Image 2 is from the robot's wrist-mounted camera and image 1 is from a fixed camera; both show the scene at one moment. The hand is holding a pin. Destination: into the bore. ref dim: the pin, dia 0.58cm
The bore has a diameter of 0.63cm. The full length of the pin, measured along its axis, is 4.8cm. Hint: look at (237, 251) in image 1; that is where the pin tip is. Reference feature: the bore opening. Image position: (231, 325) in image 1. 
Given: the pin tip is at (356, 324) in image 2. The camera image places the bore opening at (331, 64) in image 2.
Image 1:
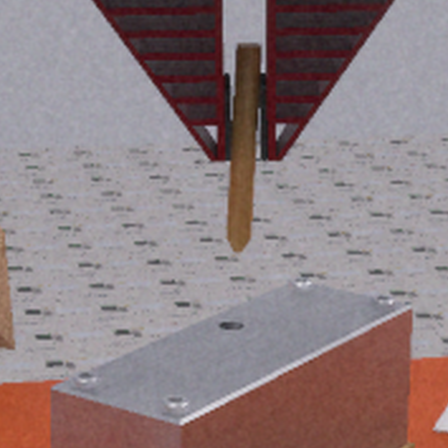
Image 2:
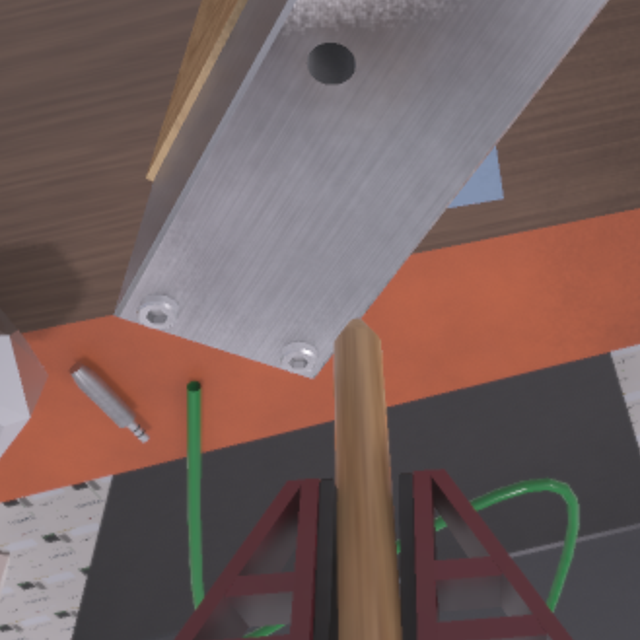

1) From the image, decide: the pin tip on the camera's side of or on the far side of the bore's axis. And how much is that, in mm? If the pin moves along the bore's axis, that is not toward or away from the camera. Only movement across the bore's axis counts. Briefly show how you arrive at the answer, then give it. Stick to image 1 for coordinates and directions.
Image 1: tip at (237, 251), bore at (231, 325)
Image 2: tip at (356, 324), bore at (331, 64)
Let g be the gap along the axis, d the offset away from image 1's camera, and s the offset to the right in image 1
s ≈ 1.2 mm
In image 1 it looks 16.8 mm out along the axis: 0.95 g + 0.32 d = 16.8
In image 2 it looks 31.7 mm out along the axis: 0.5 g - 0.86 d - 0.13 s = 31.7
Solving: g = 25.2 mm, d = -22.4 mm
So: 22.4 mm to the camera's side
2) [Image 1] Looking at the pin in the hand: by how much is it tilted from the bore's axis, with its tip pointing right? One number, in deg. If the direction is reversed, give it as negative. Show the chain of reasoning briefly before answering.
Tip at (237, 251)
30 mm back along its center line: (244, 123)
If it were straight, that would be at (240, 123)
The difference has a component of 4.5 px right
At about 4.48 px/mm, that's 4.5 / 4.48 = 1.0 mm
Its back end leans asin(1.0 / 30) = 2° that way, so its tip points left
So: -2
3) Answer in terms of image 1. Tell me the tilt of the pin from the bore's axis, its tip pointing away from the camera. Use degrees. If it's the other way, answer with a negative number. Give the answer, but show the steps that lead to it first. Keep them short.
If it were straight, the pin would be seen about 74° from end-on
It's seen about 73° from end-on
Its back end leans 74 - 73 = 1° towards the camera, so its tip points away from the camera
So: 1
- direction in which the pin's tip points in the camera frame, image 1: [-0.04, 0.98, 0.21]
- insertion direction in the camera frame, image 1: [-0.01, 0.98, 0.20]
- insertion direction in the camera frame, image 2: [-0.10, -0.63, 0.77]
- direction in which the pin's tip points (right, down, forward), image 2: [-0.14, -0.63, 0.76]
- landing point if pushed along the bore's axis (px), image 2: (356, 197)
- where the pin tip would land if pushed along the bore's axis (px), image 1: (235, 357)
